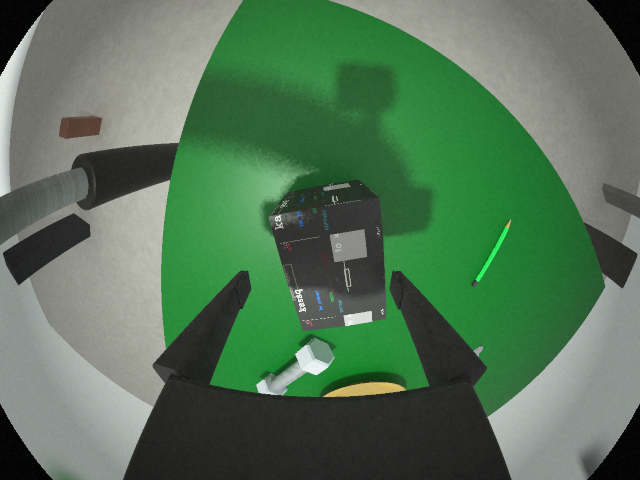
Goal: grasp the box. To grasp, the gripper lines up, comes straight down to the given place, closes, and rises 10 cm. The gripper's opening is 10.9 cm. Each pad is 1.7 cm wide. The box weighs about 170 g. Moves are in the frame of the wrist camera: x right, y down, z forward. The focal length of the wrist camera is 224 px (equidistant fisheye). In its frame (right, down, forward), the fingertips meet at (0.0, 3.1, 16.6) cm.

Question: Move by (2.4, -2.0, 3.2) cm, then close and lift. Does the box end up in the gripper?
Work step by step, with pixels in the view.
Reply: Open fingertips: (286, 252) and (405, 251)
Their height above the table: 4.8 cm
Way in: clear.
The fingers overlap it by 3.8 cm from their tips.
Width at the pads: 7.6 cm
Once gripped, the pads press on it about 5° from head-on.
Weight: about 170 g
Center of mass: (333, 250), 0.4 cm horizontally from the middle of where it's gripped
The pads can hold that.
Answer: Yes.
